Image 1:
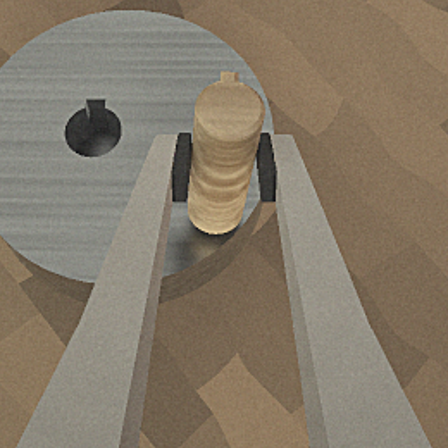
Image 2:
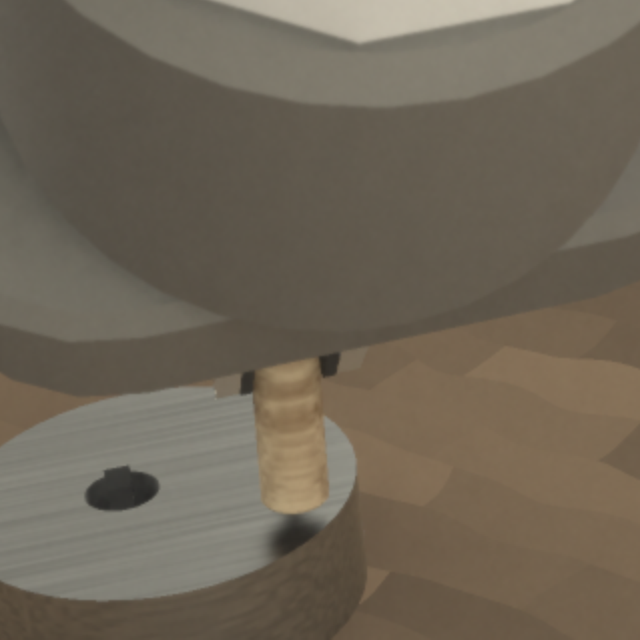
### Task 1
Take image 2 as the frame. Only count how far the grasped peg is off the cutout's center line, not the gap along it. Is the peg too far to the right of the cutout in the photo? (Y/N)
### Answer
Y

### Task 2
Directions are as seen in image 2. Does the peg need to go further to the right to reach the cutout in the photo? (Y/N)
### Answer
N

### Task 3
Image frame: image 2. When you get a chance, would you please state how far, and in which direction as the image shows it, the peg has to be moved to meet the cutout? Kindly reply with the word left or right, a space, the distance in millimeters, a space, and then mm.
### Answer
left 25.9 mm

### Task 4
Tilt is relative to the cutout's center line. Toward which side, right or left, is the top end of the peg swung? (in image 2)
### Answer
right

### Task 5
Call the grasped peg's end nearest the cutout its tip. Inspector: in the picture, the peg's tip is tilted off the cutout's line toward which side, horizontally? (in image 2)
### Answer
Left

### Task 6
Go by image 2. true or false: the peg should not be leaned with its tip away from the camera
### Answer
false

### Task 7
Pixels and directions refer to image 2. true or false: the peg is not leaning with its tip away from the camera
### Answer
true

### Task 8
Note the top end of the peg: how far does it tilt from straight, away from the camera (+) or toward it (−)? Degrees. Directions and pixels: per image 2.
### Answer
5.1°

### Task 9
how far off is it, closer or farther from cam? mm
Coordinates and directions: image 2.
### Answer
closer, 16.0 mm
